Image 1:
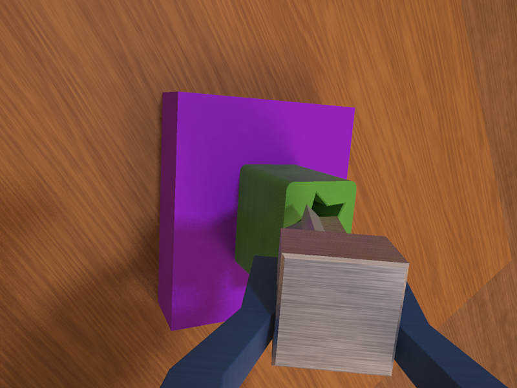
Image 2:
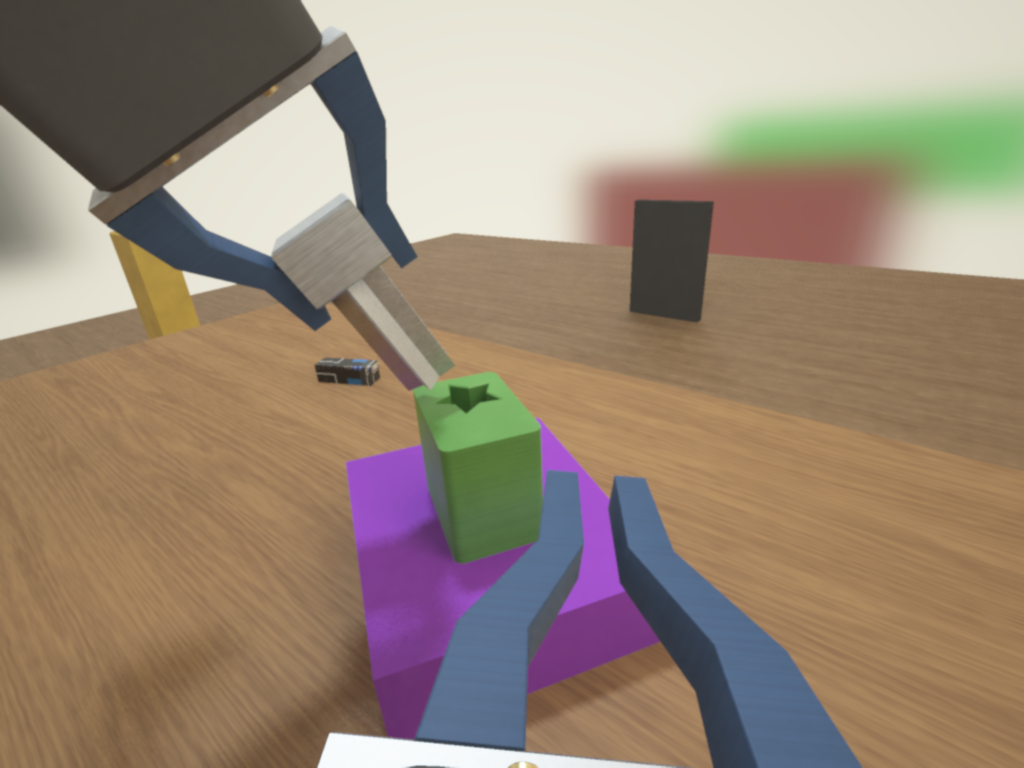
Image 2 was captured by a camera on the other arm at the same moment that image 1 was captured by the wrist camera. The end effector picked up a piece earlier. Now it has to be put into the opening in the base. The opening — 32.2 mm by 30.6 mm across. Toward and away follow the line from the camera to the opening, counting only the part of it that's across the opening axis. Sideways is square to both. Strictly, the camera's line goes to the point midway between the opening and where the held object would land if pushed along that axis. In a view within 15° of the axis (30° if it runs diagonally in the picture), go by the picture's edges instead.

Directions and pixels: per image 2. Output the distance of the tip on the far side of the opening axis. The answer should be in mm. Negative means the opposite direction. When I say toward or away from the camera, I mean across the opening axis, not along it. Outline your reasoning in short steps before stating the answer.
Image 2: tip at (432, 373), opening at (467, 395)
Image 1: tip at (312, 230), opening at (321, 222)
Let g be the gap along the axis, d the offset away from image 2's camera, and s the offset to the right in image 2
s ≈ -15.3 mm
In image 2 it looks 11.8 mm out along the axis: 0.9 g + 0.45 d + 0.02 s = 11.8
In image 1 it looks 5.3 mm across the axis (down is positive): -0.97 d - 0.23 s = 5.3
Solving: g = 14.4 mm, d = -1.8 mm
Answer: -1.8
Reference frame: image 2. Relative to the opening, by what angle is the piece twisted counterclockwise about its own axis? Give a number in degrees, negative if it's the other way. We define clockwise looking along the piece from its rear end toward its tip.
0
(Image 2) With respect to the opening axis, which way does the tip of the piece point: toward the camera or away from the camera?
Away
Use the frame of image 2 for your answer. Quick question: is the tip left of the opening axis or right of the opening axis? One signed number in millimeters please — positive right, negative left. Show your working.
Tip at (432, 373), opening at (467, 395)
Gap along the axis ≈ 14.4 mm
Pushed straight in, it lands at (435, 401)
Its miss has a component of 32.3 px left
Scale that way ≈ 2.11 px/mm
Offset = 32.3 / 2.11 = 15.3 mm
Answer: -15.3
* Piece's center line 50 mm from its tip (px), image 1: (324, 272)
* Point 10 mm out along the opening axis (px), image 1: (332, 228)
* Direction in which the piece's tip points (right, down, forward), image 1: [0.04, -0.20, 0.98]
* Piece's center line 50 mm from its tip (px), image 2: (362, 287)
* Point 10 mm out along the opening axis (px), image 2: (465, 376)
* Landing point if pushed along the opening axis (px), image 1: (297, 222)
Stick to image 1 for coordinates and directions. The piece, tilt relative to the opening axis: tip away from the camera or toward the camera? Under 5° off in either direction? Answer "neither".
Away
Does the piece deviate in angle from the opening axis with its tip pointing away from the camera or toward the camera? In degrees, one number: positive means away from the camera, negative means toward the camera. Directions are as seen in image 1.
26
